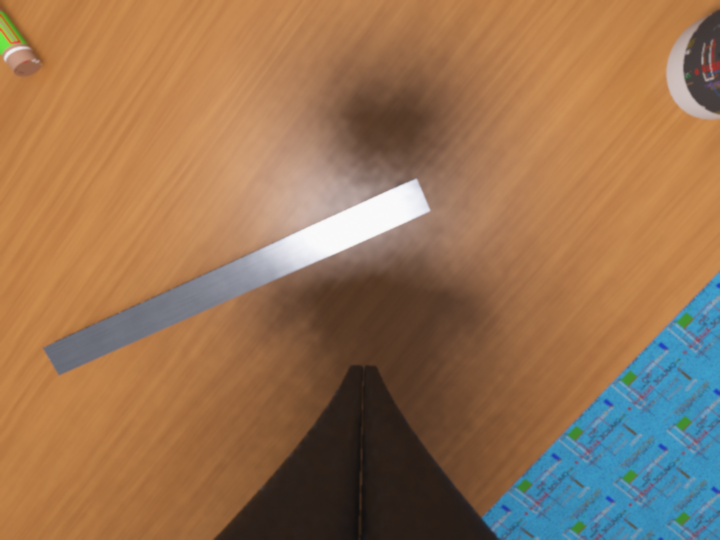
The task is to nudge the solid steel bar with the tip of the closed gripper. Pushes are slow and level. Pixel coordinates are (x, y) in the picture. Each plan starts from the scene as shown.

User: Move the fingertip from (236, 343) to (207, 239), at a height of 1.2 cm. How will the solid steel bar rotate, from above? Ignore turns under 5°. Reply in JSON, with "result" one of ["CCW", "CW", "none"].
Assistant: {"result": "CW"}

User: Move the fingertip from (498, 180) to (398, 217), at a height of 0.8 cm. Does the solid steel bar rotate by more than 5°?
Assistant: No

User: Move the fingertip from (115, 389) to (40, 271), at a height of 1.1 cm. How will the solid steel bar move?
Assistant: It slides, and turns clockwise by about 25° (seen from above).
